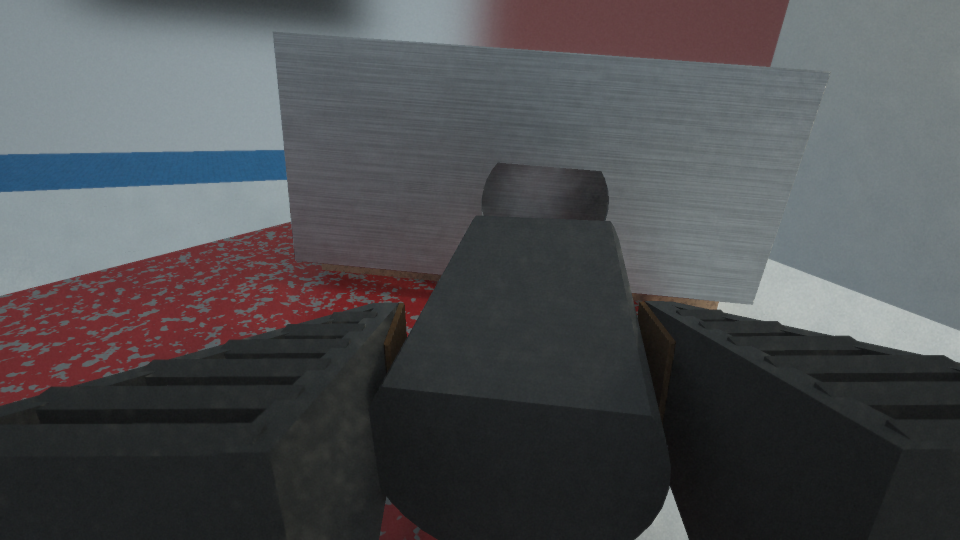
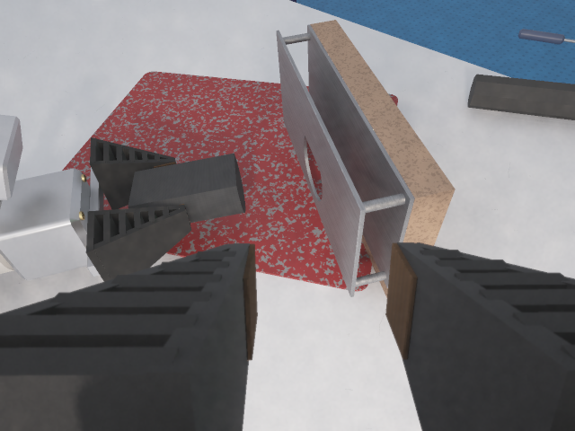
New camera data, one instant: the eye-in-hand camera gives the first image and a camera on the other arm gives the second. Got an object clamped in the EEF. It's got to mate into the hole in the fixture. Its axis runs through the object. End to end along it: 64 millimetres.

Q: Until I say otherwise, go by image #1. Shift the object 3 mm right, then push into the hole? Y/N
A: No. Tilt the object's rear end 5.7 degrees right, pivoting on its tip. Twist it 4.4 degrees clockwise, as seen from its rear end. Then make that move, and push it straight in.
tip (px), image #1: (539, 260)
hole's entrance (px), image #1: (544, 205)
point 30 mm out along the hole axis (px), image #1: (549, 234)
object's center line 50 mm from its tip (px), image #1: (519, 395)
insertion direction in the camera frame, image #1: [0.08, -0.39, 0.92]
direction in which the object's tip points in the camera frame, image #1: [0.17, -0.43, 0.89]
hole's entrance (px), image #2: (312, 168)
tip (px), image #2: (239, 182)
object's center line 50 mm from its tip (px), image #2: (160, 197)
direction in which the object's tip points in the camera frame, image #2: [0.98, -0.19, 0.00]
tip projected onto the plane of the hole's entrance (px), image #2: (311, 166)
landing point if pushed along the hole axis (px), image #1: (535, 208)
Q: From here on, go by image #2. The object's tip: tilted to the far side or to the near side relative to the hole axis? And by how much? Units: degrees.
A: near side, 5.8 degrees
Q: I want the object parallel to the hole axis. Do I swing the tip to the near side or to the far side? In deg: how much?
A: far side, 5.8 degrees
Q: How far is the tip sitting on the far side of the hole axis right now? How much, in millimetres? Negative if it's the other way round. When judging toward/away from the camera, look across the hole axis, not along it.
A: 3
